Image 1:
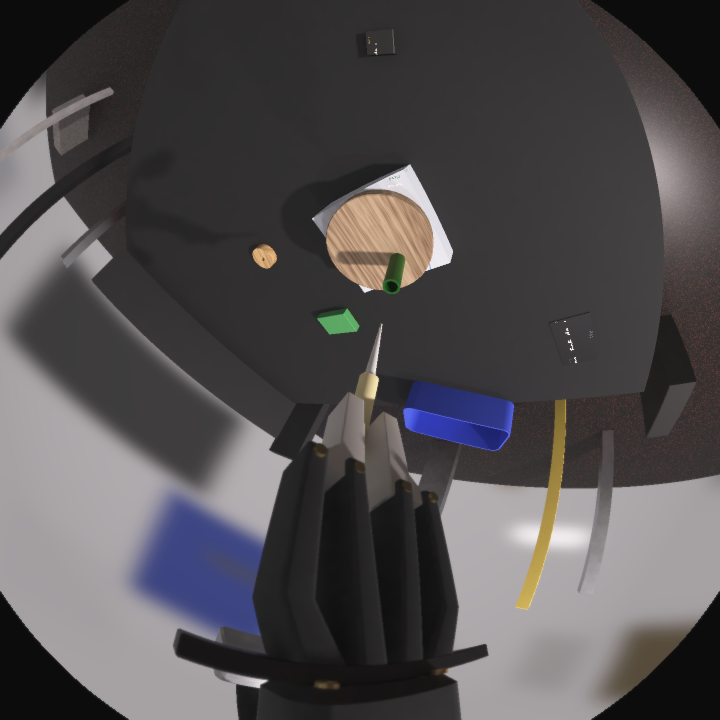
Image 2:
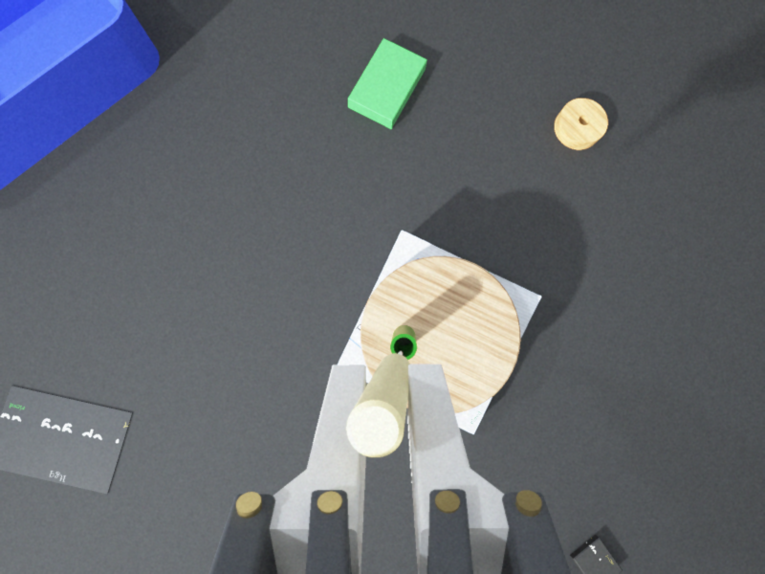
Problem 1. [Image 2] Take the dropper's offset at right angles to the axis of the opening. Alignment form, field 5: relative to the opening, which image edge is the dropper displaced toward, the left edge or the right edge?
Left edge
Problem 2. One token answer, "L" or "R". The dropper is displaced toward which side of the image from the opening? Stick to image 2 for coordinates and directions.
L
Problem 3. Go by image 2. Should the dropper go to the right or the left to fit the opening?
It should go to the right.
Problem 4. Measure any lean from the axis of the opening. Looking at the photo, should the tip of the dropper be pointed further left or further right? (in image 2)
It should be pointed further left.
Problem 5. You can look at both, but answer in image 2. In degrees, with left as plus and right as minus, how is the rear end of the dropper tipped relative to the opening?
+1.7°
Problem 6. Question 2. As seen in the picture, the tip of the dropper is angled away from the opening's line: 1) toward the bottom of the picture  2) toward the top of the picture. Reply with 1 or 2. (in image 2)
1
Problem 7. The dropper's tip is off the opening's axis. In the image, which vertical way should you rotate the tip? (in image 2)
Up
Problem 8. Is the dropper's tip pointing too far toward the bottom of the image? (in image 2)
Yes
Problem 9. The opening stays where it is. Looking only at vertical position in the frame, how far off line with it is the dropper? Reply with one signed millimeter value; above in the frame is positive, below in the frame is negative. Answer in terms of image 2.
+3.4 mm
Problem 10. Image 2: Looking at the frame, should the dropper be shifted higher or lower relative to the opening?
Lower
